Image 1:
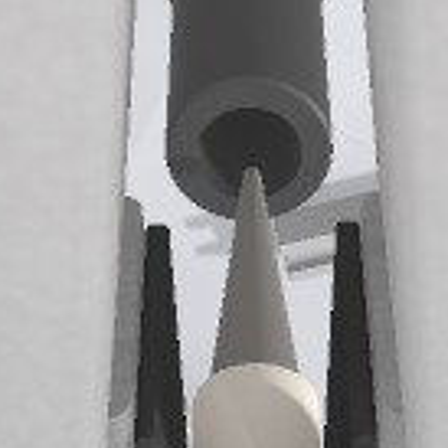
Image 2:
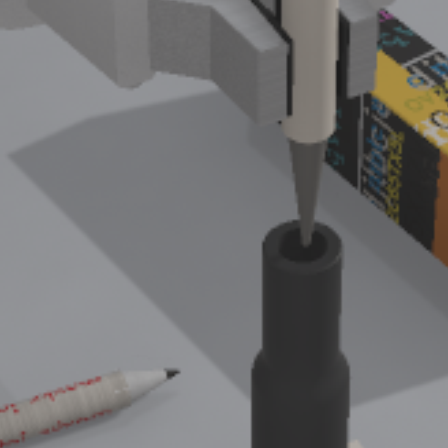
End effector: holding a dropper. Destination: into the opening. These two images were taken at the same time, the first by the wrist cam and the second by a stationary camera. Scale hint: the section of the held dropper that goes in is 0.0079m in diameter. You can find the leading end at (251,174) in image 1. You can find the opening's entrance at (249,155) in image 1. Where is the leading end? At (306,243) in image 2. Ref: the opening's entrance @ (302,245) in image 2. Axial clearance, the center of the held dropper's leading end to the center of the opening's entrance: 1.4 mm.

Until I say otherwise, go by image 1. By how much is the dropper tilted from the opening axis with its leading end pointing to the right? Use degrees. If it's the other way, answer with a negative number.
0

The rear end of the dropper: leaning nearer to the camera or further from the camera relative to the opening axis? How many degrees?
0°
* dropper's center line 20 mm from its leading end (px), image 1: (254,320)
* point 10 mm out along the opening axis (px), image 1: (249,223)
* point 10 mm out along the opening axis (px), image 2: (303,207)
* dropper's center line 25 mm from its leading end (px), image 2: (307,146)
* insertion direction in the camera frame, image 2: [0.03, 0.76, 0.65]
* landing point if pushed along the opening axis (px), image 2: (306,248)
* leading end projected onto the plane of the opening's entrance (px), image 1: (251,165)
